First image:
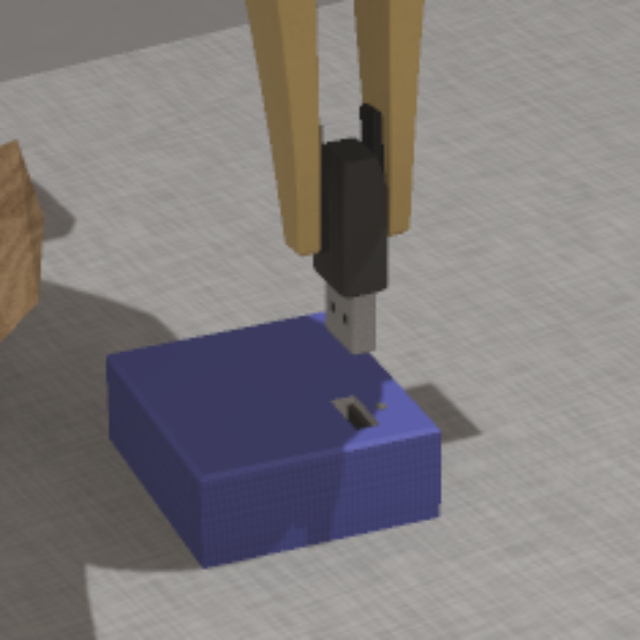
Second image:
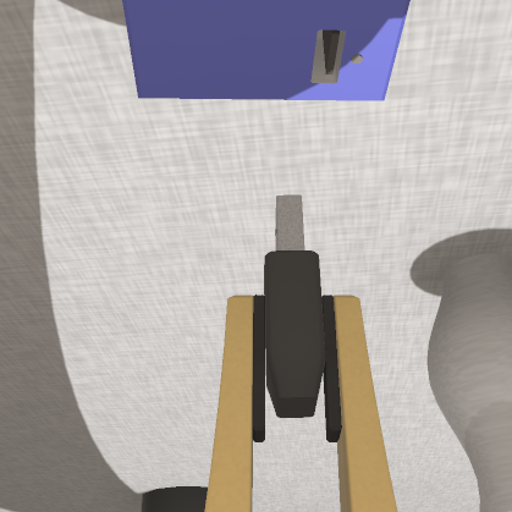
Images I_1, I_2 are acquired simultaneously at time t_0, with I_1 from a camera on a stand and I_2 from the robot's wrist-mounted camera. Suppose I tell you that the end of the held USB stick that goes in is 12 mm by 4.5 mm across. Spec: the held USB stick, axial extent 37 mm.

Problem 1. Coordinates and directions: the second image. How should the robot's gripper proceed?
Turn the held USB stick 2° clockwise, as seen from its tail end. Shift the held USB stick 9.0 mm to the right and 13.5 mm nearer to the camera. Then slide it straight in.
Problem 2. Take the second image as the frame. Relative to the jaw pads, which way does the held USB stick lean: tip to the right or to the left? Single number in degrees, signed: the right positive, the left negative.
-1
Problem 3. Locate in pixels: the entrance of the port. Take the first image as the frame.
(355, 412)
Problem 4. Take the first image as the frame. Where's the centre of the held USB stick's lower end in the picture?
(350, 339)
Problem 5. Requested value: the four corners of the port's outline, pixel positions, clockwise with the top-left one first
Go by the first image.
(330, 400), (354, 395), (380, 425), (356, 430)
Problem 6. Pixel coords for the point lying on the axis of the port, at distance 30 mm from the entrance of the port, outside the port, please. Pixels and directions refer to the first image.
(355, 269)
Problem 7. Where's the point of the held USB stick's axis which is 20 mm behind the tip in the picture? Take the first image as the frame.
(350, 238)
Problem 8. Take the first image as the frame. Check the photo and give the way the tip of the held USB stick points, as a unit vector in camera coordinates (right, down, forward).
[0.04, 0.85, 0.53]
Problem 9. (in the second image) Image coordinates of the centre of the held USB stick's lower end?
(287, 214)
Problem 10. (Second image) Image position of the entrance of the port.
(327, 57)
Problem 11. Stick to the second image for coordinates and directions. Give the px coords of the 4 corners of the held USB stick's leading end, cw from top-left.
(276, 194), (301, 194), (298, 232), (275, 232)
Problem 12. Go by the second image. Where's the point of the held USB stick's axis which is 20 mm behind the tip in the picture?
(292, 311)
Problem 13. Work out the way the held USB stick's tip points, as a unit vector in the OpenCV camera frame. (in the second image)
[-0.02, -0.88, 0.48]
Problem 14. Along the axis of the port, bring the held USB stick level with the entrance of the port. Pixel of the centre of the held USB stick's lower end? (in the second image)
(283, 113)
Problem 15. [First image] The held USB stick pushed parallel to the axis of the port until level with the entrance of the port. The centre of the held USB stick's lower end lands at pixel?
(350, 455)
